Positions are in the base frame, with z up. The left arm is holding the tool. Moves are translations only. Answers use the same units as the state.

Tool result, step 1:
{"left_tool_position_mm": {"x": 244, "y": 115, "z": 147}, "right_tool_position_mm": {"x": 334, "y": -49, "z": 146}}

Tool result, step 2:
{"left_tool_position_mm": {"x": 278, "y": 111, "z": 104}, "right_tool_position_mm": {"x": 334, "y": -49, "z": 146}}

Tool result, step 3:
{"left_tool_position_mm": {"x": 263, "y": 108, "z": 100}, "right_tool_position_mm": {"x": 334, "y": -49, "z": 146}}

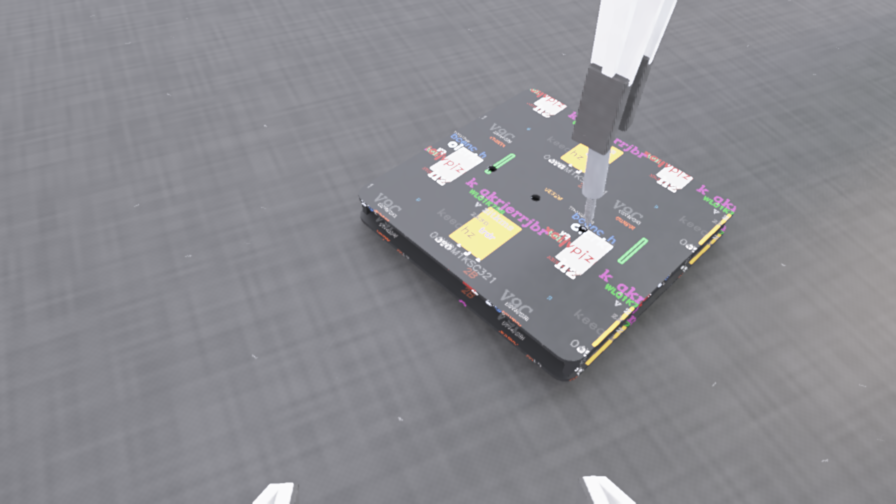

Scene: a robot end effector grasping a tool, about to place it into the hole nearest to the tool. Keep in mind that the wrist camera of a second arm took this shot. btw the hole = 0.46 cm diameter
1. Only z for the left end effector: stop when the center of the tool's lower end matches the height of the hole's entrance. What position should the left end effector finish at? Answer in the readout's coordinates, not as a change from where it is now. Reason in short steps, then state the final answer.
Now at {"x": 263, "y": 108, "z": 100}
Move by {"x": 0, "y": 0, "z": -2}
x: 263 + 0 = 263
y: 108 + 0 = 108
z: 100 - 2 = 98
So: {"x": 263, "y": 108, "z": 98}
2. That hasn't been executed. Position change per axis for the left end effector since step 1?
{"x": 19, "y": -7, "z": -47}
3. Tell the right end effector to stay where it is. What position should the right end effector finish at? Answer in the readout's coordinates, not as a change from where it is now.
{"x": 334, "y": -49, "z": 146}
